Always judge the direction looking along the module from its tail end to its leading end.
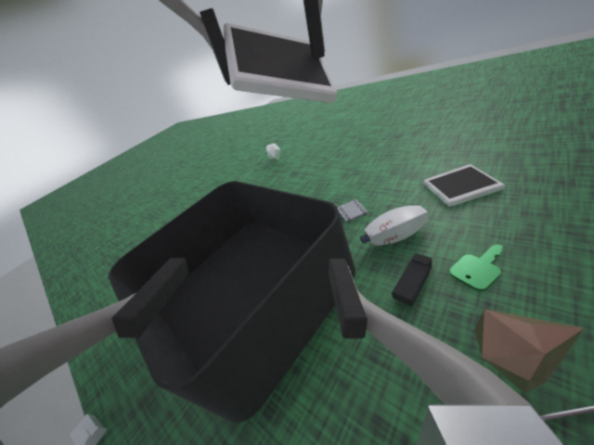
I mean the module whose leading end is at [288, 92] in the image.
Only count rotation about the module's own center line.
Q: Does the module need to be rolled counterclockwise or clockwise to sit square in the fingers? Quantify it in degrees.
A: Clockwise, 26°
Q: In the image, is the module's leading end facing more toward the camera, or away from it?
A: Toward
